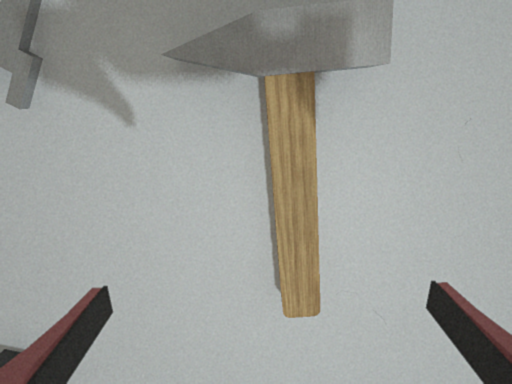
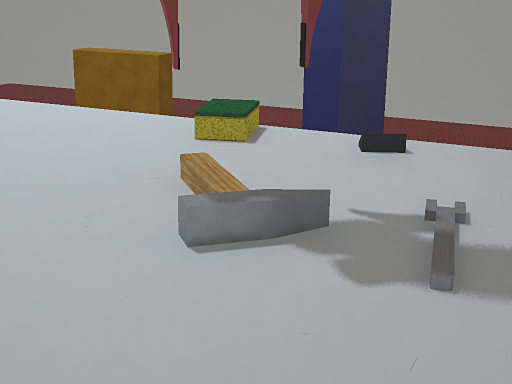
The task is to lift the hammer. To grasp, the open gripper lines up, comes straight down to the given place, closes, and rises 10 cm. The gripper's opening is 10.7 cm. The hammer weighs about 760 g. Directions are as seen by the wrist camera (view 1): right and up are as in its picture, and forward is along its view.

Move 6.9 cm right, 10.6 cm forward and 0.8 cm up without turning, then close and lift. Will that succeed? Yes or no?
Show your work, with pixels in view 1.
Open fingertips: (284, 232) and (438, 229)
Their height above the table: 1.4 cm
Way in: a finger hits the hammer at (283, 231).
Answer: No
